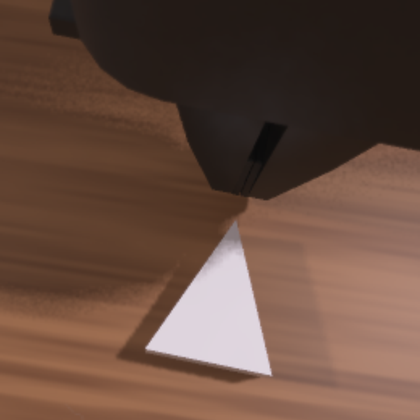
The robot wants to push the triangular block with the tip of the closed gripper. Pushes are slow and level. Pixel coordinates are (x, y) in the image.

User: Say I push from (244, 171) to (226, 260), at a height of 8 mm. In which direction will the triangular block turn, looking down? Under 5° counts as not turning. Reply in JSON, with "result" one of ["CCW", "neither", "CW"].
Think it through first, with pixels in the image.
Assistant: In the image, it goes mostly down.
The center of mass is at (214, 316).
The push's line passes through the center of mass.
Pushing down, through the center of mass, slides it with almost no turn.
Answer: {"result": "neither"}
